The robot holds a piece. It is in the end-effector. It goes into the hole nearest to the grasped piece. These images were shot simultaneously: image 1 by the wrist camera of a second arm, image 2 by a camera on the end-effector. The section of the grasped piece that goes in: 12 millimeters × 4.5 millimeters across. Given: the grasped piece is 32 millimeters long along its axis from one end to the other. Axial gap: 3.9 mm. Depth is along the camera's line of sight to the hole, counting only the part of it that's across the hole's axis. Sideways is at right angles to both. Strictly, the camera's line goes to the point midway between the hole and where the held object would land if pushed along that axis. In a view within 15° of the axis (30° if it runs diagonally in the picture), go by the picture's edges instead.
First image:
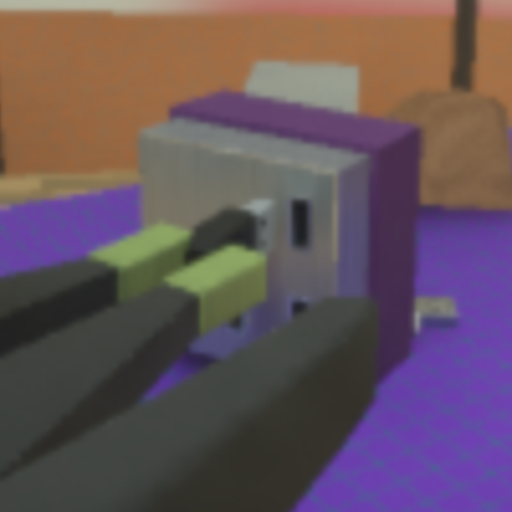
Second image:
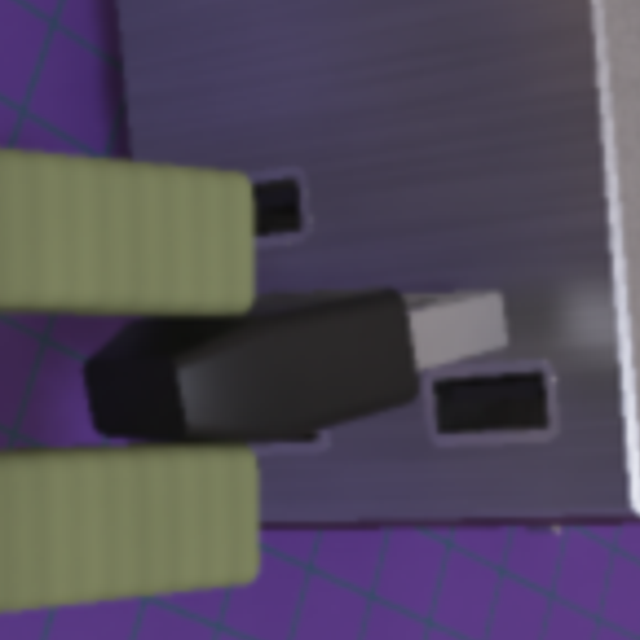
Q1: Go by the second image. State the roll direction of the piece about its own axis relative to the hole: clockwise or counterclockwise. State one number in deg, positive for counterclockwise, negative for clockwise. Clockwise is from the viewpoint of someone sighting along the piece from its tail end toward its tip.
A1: -2.7
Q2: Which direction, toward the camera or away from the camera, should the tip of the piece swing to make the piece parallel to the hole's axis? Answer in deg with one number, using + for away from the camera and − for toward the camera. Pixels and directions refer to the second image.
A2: -0.9
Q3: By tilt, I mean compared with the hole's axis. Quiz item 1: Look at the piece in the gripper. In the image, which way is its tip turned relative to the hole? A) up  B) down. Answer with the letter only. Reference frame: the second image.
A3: A
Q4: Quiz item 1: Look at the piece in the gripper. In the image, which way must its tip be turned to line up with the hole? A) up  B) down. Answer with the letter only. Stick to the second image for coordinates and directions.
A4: B
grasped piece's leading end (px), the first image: (265, 223)
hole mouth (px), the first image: (300, 223)
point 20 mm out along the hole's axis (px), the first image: (250, 251)
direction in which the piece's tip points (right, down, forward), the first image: [0.21, -0.31, 0.93]
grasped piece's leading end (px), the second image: (448, 320)
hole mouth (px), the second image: (490, 403)
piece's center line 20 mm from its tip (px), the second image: (263, 366)
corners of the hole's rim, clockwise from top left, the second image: (432, 378), (545, 370), (549, 429), (437, 435)
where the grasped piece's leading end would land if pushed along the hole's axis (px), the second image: (481, 318)
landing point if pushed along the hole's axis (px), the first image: (274, 218)
